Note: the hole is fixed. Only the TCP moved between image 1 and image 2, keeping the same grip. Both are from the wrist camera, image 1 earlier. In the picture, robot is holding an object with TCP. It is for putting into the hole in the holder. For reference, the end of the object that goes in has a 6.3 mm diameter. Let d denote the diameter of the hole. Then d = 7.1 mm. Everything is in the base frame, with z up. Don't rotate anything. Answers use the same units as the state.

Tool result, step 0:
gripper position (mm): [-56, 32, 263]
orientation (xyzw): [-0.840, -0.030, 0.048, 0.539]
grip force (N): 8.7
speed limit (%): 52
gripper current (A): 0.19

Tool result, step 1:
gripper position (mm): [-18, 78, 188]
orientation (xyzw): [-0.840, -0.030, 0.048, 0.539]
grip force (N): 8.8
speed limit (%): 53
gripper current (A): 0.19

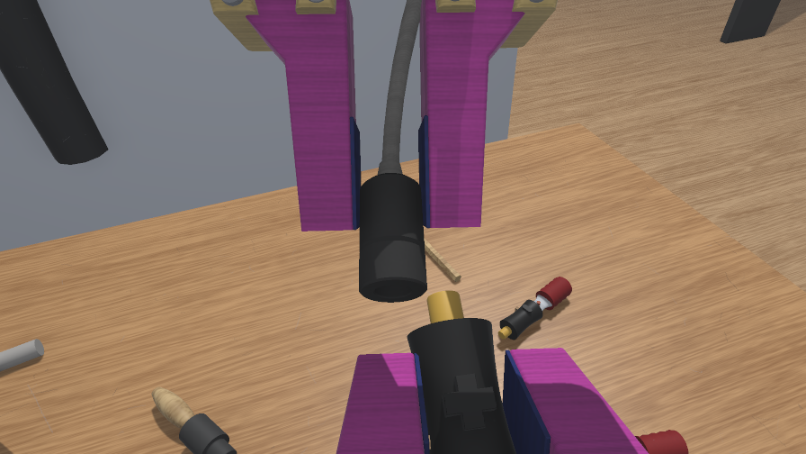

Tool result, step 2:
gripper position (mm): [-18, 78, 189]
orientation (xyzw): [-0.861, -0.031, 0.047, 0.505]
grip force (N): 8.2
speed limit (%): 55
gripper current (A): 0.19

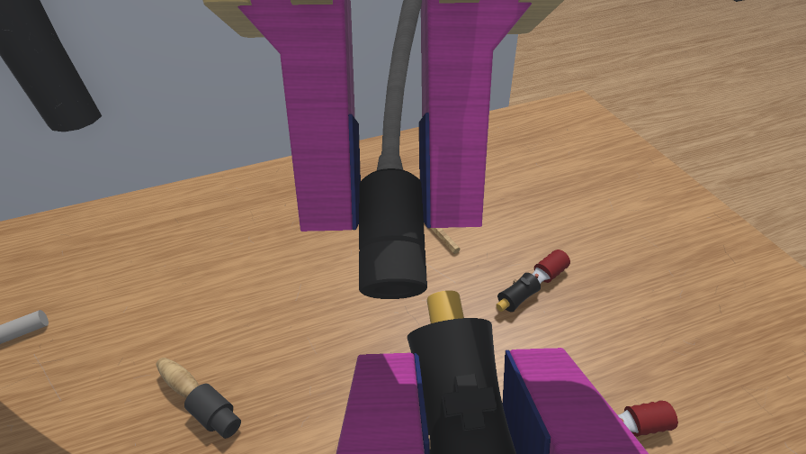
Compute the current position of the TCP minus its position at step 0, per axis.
[38, 46, -74]
